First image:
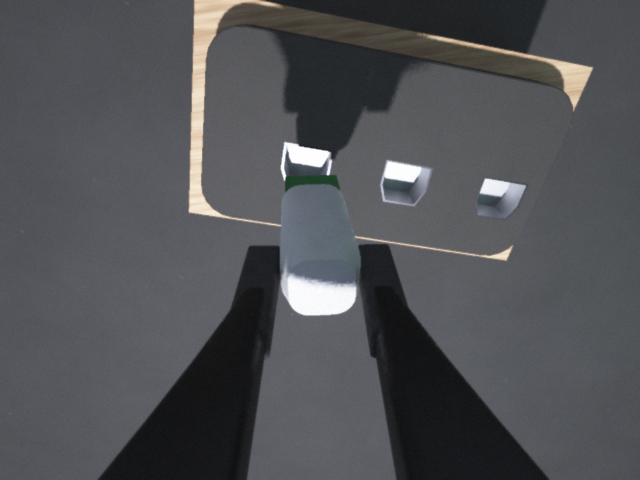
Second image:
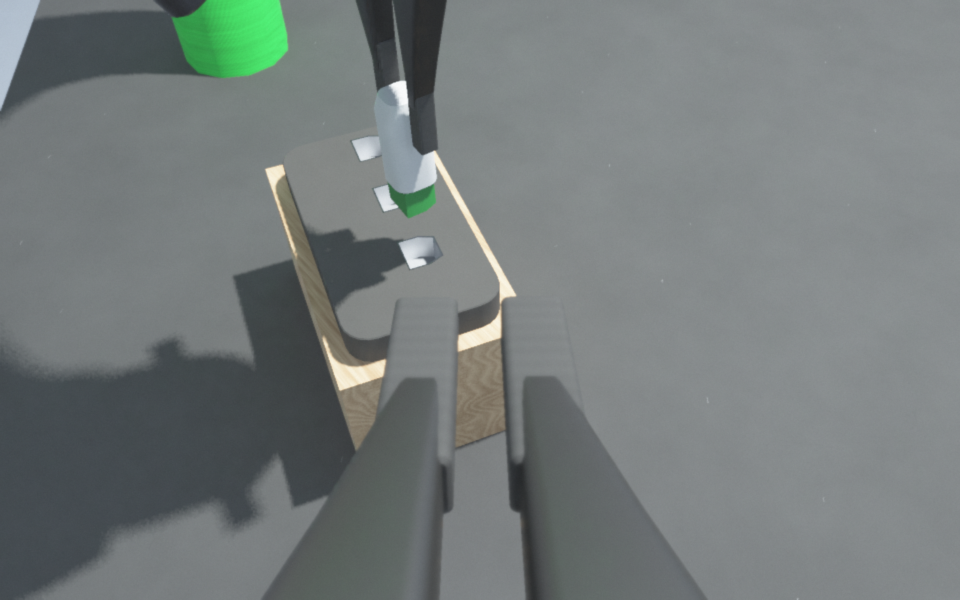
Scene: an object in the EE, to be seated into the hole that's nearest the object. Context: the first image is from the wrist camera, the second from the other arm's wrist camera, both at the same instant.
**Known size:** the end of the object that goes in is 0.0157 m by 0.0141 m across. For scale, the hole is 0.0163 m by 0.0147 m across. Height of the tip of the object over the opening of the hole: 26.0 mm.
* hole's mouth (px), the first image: (305, 167)
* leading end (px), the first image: (311, 196)
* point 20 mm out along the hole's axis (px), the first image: (304, 187)
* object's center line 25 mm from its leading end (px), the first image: (315, 233)
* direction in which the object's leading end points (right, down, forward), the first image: [-0.07, -0.49, 0.87]
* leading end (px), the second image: (414, 202)
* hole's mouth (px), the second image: (420, 250)
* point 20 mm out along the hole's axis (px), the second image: (416, 216)
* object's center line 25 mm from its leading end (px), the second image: (407, 151)
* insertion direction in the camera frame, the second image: [0.02, 0.64, 0.77]
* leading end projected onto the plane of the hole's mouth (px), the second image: (419, 247)
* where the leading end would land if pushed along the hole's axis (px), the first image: (311, 169)
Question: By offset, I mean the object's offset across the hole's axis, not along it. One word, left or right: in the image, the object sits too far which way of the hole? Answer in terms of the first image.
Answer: right
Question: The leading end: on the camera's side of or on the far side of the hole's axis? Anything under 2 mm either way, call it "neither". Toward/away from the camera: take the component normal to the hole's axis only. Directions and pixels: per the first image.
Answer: neither
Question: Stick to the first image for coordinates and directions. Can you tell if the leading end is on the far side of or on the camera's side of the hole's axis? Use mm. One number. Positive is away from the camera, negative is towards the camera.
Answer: 1
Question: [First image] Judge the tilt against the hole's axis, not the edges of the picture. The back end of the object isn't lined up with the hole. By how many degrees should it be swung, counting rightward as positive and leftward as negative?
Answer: -3.4°
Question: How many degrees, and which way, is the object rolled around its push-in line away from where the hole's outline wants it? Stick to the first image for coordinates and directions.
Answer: 10.4° counterclockwise.
